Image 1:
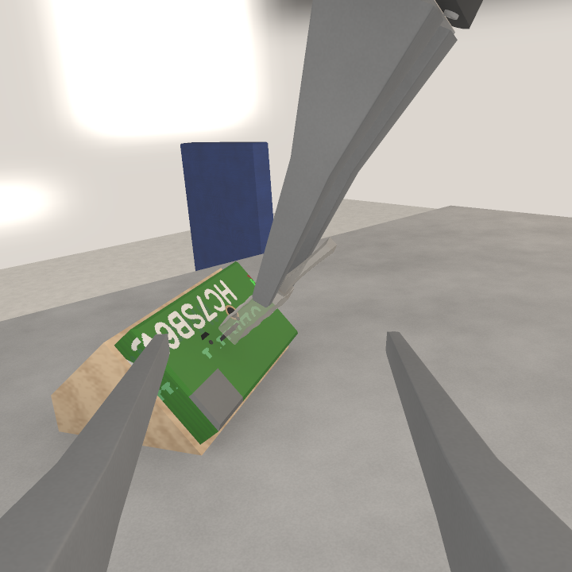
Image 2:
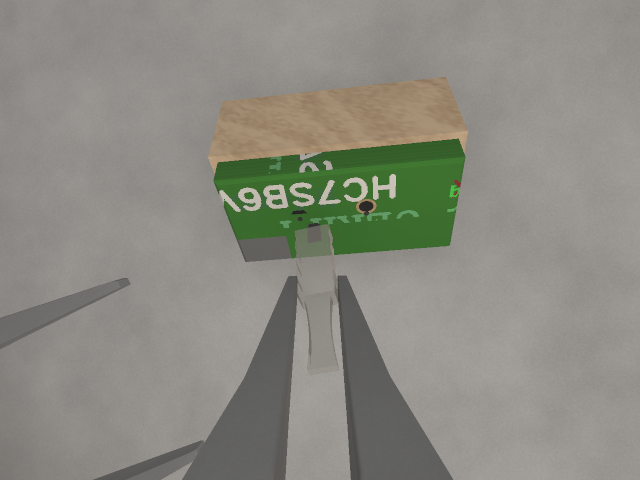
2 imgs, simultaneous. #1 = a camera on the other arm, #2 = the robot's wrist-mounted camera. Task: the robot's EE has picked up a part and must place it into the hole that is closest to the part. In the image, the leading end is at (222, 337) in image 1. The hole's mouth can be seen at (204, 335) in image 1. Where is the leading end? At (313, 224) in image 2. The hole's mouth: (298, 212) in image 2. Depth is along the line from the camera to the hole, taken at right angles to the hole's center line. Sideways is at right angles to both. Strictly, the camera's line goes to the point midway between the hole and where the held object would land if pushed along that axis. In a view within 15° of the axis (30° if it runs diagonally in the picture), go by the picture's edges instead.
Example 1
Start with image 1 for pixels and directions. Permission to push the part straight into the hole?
Not yet. Swing the part's rear end 3 degrees to the near side, pivoting on its leading end. Turn it 7 degrees clockwise, as seen from its rear end. Shift the part 5.4 mm toward the top of the picture and 5.1 mm to the near side. Then slide it straight in.
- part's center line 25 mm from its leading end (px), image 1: (263, 302)
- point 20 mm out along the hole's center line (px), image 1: (235, 308)
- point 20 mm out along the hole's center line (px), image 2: (297, 250)
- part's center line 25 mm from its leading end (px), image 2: (316, 273)
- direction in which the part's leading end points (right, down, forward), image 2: [-0.06, -0.75, 0.66]
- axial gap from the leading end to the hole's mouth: 2.3 mm
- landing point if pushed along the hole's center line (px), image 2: (313, 220)
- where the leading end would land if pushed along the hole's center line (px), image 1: (218, 340)
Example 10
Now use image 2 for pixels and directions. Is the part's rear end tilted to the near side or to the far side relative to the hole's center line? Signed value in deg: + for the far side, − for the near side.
0
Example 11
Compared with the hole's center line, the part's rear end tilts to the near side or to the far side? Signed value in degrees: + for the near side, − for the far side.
0
